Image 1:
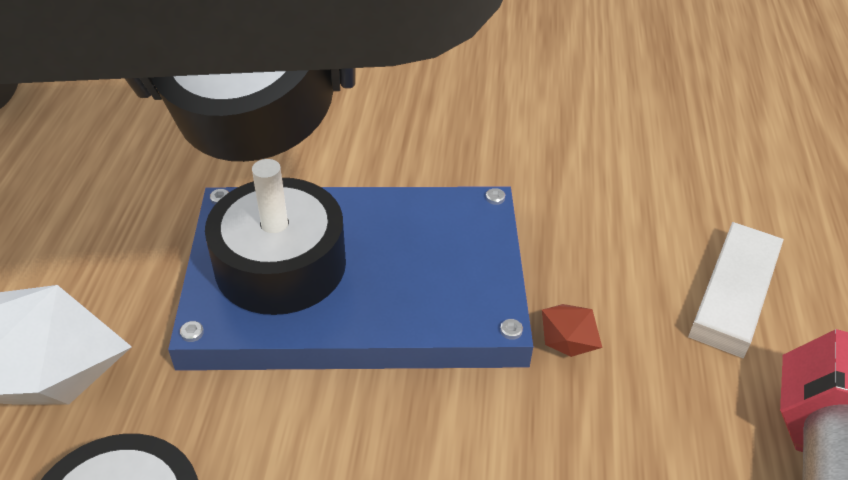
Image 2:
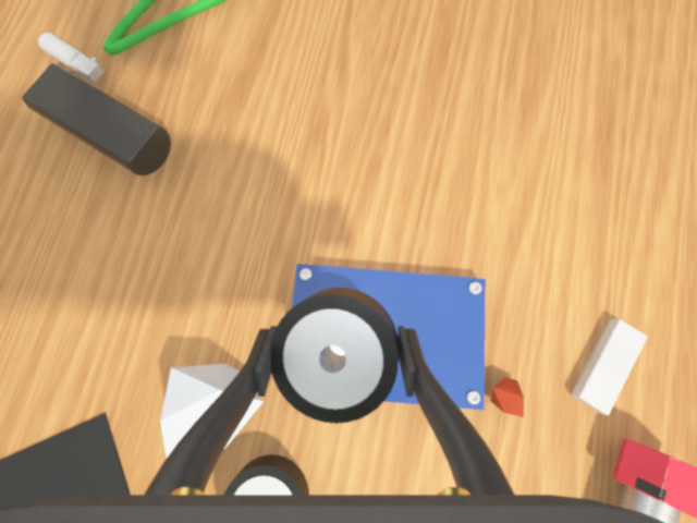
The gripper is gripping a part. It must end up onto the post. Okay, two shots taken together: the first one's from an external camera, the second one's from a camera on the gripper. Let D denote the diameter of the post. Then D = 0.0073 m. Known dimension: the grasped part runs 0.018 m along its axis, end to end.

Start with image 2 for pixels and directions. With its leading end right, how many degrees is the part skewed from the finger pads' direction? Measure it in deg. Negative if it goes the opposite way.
7
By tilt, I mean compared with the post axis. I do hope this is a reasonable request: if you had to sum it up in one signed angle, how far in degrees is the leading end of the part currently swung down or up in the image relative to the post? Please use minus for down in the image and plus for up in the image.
+14°
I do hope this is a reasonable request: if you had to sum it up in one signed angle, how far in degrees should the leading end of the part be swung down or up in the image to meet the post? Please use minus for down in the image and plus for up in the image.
-14°
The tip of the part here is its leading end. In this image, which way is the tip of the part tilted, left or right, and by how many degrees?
Right, 7 degrees
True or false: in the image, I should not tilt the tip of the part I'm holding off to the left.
False
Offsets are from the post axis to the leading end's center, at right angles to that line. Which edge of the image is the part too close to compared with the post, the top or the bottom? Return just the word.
bottom
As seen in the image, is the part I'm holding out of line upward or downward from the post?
downward
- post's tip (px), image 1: [266, 168]
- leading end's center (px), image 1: [254, 96]
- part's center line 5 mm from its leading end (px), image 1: [249, 83]
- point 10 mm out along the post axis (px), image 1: [261, 138]
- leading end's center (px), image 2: [341, 343]
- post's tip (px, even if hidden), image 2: [341, 333]
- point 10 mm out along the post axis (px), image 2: [341, 333]
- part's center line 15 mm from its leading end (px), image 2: [333, 356]
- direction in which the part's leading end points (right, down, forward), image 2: [0.13, -0.05, 0.99]
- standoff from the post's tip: 25.3 mm
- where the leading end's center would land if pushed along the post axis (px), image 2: [342, 342]
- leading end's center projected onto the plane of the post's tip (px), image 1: [266, 176]
